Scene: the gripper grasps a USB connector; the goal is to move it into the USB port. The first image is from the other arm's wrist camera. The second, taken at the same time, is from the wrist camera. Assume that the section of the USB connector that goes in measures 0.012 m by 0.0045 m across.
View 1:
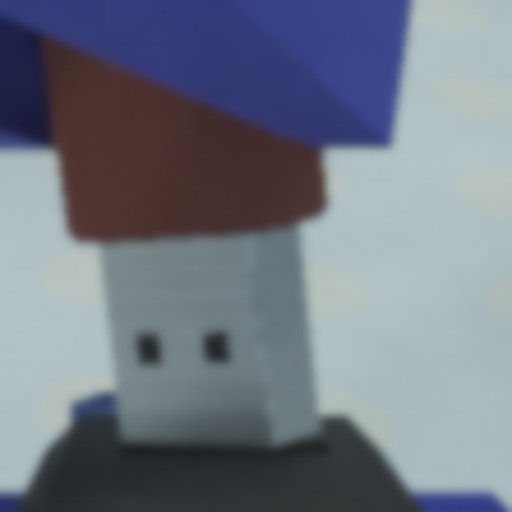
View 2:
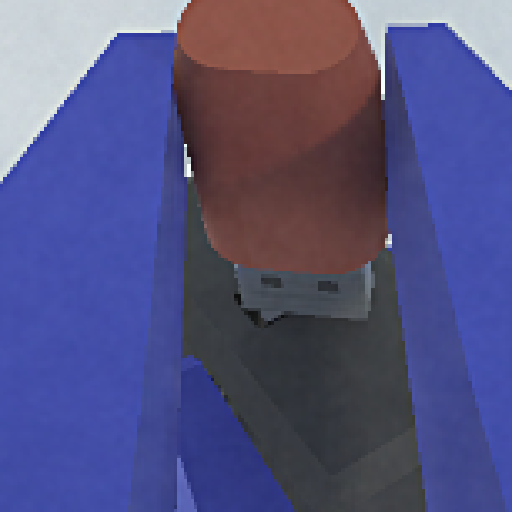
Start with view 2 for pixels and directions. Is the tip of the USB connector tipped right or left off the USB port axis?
right

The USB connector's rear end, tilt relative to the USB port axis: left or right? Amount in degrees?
left, 4.6°

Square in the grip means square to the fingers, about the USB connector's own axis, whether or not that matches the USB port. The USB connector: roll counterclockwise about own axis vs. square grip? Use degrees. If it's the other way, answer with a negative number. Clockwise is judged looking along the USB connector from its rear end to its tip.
-11.2

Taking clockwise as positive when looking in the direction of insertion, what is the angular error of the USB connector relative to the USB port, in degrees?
43.2°

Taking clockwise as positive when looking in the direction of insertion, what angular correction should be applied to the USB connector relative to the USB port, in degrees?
-43.2°

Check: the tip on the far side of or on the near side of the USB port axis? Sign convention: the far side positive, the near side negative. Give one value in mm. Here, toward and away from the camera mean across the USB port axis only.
-2

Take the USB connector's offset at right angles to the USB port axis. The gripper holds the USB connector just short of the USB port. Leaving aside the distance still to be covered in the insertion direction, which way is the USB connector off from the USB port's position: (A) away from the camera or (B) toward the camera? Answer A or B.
B

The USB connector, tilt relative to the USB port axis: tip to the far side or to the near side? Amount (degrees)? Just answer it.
far side, 5.1°

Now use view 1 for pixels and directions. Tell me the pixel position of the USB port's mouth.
[225, 448]

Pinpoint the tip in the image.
[219, 440]

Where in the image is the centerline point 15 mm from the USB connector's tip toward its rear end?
[190, 176]

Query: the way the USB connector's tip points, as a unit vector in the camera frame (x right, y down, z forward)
[0.12, 0.97, 0.23]

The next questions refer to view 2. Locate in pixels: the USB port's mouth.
[299, 283]

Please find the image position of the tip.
[308, 295]

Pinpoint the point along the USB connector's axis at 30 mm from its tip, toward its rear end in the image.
[278, 99]

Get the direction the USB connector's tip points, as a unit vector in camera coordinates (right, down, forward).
[0.10, 0.61, 0.78]

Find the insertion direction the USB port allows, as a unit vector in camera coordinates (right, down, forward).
[0.02, 0.68, 0.73]

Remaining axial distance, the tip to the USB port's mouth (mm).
1 mm

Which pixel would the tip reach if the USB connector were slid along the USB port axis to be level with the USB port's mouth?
[308, 300]

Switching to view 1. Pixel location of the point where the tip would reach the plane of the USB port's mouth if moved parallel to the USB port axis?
[219, 452]
